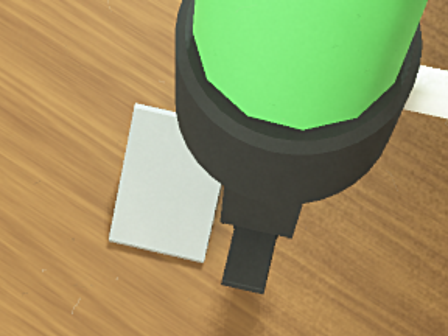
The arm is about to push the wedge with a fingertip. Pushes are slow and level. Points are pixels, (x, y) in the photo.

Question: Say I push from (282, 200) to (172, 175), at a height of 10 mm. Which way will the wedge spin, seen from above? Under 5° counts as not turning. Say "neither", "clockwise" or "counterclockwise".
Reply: neither
